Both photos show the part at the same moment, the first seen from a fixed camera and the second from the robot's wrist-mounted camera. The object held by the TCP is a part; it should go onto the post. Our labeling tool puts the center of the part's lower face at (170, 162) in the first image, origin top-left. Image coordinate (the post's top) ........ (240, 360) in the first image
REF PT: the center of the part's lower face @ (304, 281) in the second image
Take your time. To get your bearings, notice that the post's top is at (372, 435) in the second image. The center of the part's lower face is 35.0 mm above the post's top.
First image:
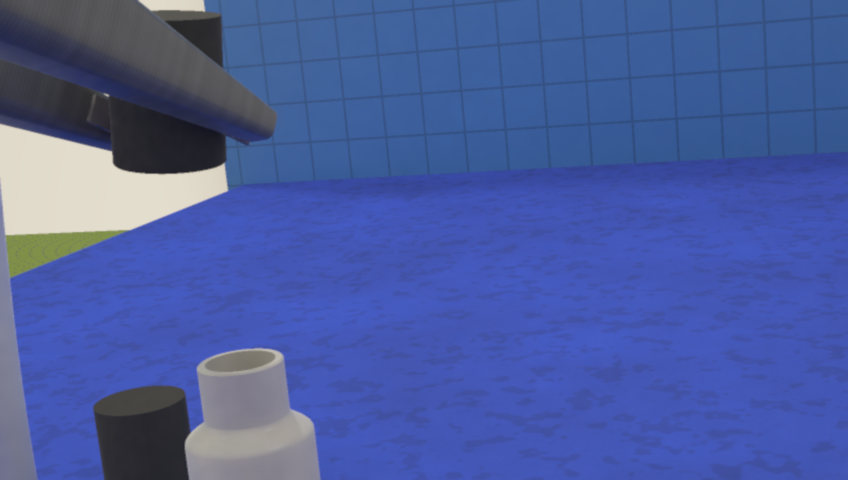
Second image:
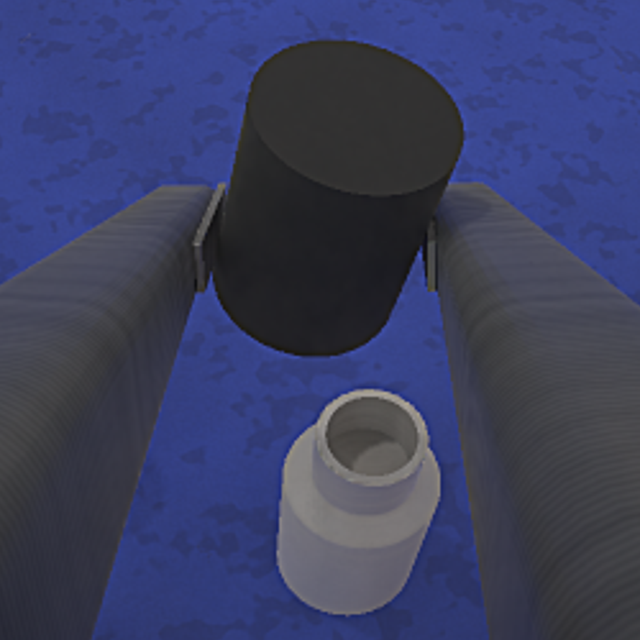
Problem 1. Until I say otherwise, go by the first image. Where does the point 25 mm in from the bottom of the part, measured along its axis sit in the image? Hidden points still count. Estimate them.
(163, 16)

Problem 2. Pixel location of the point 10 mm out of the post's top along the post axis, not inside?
(233, 305)

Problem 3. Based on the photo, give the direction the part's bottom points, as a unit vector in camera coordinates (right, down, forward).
[-0.01, 0.96, 0.27]

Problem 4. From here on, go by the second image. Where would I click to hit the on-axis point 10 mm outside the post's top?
(380, 398)

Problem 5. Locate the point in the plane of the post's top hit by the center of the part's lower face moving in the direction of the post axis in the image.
(290, 436)

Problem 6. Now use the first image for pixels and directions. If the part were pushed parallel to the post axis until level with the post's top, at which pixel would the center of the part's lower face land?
(196, 355)

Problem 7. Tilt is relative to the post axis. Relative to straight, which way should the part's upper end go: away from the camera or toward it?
Its upper end should go away from the camera.

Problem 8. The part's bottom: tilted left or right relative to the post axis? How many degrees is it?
Left, 5 degrees

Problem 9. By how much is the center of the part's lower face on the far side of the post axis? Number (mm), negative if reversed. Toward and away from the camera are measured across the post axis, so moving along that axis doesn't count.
8
